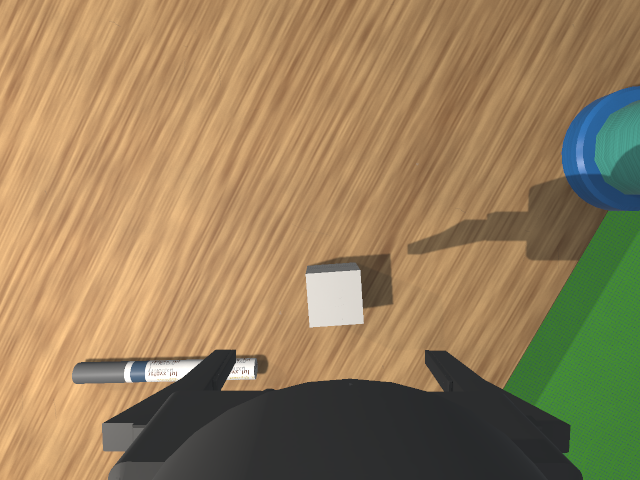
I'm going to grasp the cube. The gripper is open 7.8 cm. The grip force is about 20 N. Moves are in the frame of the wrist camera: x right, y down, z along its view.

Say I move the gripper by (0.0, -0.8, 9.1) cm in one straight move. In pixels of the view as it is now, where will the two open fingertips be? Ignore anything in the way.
(266, 302) and (386, 302)

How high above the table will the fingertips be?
5.8 cm

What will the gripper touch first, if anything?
Nothing

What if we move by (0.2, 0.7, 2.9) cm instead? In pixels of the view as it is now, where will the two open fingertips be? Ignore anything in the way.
(253, 352) and (413, 352)

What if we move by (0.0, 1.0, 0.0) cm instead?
(236, 380) and (424, 381)

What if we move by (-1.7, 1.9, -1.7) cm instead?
(179, 420) and (390, 420)

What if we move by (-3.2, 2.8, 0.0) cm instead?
(158, 423) and (347, 423)
